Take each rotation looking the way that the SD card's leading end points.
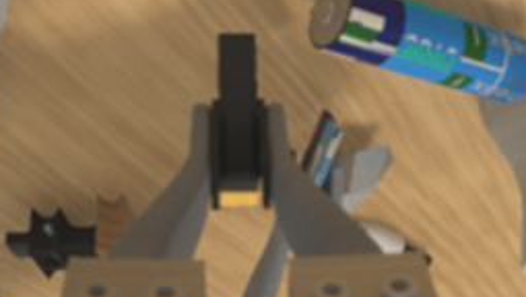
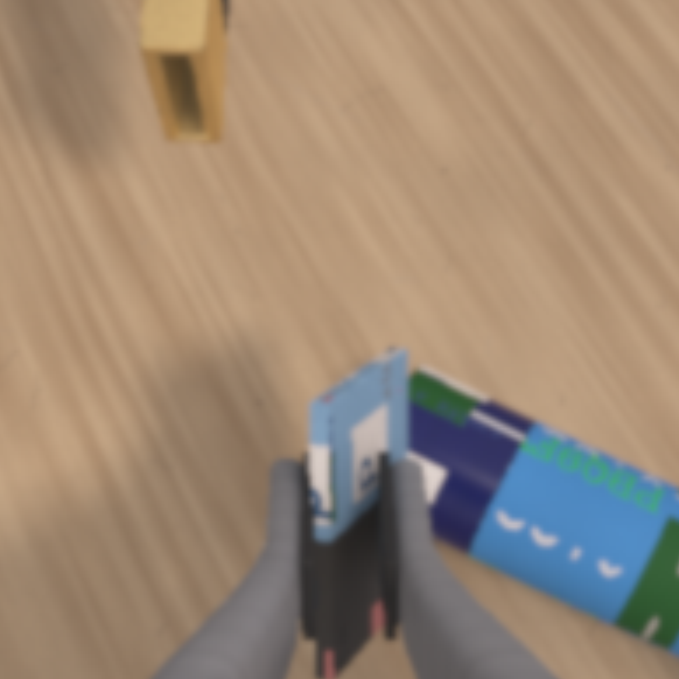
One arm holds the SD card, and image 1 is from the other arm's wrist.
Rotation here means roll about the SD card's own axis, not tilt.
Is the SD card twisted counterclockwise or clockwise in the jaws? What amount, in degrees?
counterclockwise, 22°

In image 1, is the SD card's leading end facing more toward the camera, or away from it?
toward
